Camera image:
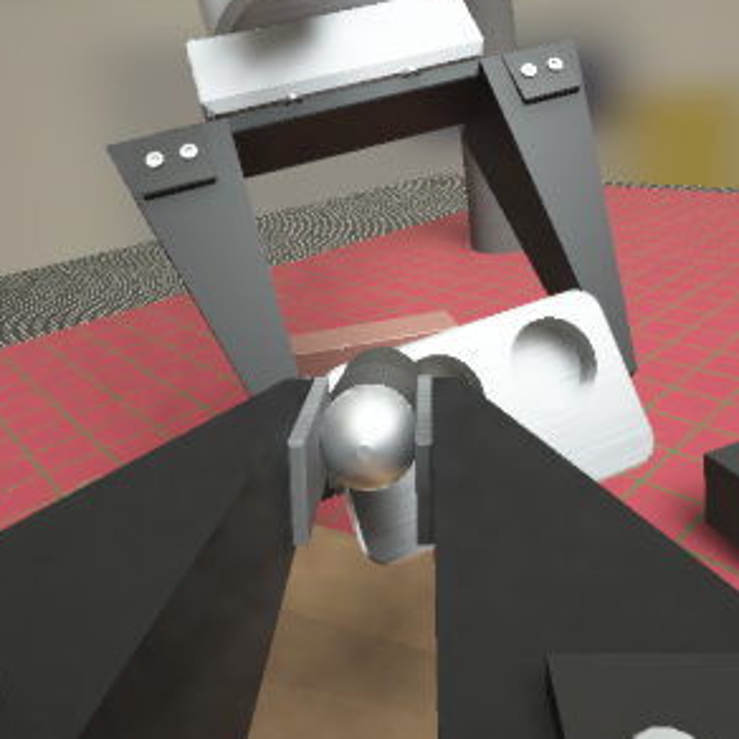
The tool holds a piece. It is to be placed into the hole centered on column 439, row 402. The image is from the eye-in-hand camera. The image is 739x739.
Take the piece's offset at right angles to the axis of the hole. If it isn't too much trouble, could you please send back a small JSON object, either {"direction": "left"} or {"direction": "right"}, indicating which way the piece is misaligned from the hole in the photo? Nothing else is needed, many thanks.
{"direction": "left"}
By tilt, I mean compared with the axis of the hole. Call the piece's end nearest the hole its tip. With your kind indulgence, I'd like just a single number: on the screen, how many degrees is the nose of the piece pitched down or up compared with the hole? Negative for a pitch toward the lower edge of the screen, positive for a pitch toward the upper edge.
+18°
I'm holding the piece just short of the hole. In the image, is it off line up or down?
up
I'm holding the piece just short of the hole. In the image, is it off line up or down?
up
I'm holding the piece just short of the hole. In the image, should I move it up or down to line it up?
down
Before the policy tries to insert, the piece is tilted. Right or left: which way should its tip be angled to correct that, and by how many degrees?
Left, 9 degrees
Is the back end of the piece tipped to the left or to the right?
left
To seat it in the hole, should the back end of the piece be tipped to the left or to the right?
right
